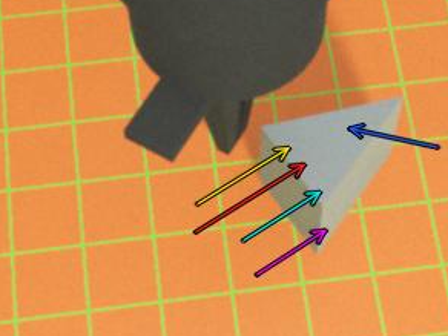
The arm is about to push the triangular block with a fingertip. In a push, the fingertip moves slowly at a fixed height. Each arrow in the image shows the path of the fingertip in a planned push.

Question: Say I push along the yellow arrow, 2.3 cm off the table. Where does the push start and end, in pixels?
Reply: From (197, 204) to (288, 148)

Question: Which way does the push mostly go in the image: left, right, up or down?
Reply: right

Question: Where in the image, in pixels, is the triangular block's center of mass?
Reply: (325, 170)

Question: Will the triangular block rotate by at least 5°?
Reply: Yes
